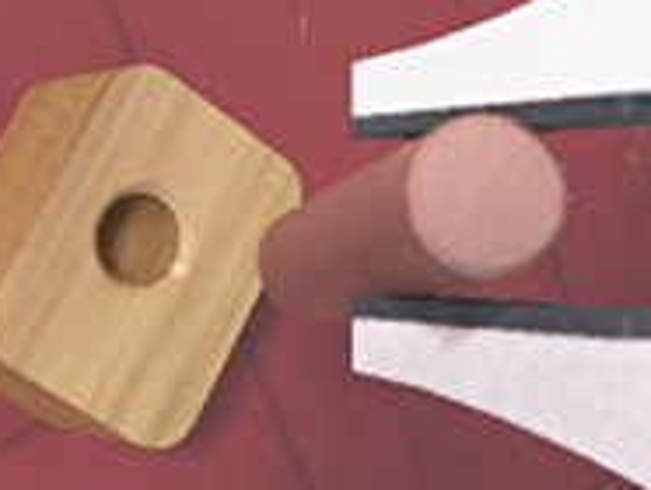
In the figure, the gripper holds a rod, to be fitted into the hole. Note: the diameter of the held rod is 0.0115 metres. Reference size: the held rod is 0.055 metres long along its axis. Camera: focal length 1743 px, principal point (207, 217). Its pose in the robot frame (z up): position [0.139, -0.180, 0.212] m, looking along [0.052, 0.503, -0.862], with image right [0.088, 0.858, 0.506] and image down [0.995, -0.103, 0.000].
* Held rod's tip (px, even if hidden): (311, 262)
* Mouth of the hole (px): (143, 239)
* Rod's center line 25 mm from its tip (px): (376, 238)
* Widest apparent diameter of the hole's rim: 96 px
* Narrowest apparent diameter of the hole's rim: 84 px
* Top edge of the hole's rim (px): (145, 191)
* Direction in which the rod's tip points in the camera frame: [-0.16, 0.11, 0.98]
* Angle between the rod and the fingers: 22 degrees
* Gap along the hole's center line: 41 mm
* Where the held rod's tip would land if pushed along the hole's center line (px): (120, 255)
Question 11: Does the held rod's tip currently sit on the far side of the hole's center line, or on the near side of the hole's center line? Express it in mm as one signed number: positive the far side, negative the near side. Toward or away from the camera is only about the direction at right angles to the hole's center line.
-3
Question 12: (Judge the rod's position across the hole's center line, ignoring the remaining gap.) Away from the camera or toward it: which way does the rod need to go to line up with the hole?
away
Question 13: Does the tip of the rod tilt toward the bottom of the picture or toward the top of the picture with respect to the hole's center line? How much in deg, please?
Down, 6 degrees
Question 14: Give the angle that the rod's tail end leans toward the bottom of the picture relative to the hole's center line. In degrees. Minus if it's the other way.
-6
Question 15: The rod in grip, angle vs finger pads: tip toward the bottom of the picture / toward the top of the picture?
Down
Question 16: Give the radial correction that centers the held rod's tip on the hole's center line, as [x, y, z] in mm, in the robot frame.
[-1.5, 3.3, 0.0]
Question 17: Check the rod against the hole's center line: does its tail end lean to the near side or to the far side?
Near side
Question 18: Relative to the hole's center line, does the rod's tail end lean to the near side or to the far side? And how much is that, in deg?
Near side, 21 degrees
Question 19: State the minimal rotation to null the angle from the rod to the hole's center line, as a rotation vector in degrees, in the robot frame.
[-20, 9, 0]
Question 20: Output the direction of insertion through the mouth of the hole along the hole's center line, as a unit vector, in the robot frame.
[0.00, 0.00, -1.00]
